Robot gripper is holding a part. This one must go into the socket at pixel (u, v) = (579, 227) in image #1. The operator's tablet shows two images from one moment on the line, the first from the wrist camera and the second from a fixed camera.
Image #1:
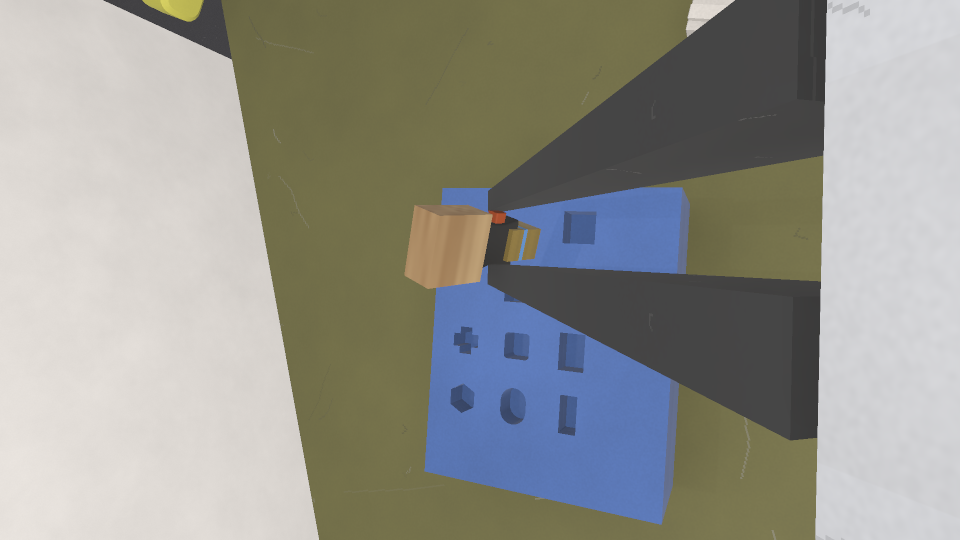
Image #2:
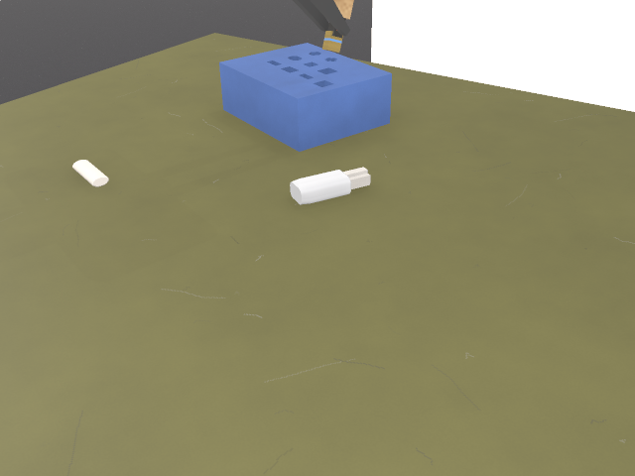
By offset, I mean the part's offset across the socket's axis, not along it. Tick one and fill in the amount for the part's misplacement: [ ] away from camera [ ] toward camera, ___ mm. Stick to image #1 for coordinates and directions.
Away from camera, 9 mm

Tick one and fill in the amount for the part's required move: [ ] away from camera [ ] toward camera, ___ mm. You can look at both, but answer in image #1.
Toward camera, 9 mm

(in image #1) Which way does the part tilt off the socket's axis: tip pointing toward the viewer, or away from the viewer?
toward

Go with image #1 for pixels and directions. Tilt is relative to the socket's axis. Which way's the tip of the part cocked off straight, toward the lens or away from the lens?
Toward

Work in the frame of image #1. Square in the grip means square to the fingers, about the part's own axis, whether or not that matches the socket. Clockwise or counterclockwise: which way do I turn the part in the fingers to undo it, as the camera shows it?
counterclockwise

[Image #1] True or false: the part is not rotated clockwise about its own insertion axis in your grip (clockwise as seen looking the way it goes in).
False

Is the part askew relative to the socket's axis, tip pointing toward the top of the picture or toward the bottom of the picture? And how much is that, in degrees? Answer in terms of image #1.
13 degrees up

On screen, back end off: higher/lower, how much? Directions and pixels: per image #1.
Lower, 13°

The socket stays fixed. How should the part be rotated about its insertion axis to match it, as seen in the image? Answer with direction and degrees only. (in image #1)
counterclockwise 16 degrees

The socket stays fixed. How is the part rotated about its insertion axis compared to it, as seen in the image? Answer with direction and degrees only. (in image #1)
clockwise 16 degrees
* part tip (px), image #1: (526, 239)
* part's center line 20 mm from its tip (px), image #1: (480, 242)
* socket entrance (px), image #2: (323, 83)
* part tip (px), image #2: (330, 50)
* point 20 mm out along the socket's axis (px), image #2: (323, 55)
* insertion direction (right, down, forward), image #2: [0.02, 0.85, 0.52]
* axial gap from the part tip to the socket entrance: 20 mm
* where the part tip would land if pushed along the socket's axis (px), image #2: (331, 78)
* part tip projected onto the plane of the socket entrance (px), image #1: (545, 243)

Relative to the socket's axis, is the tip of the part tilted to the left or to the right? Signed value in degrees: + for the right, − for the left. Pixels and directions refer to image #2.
-12

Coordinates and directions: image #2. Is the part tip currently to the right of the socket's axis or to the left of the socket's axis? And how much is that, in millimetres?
5 mm right
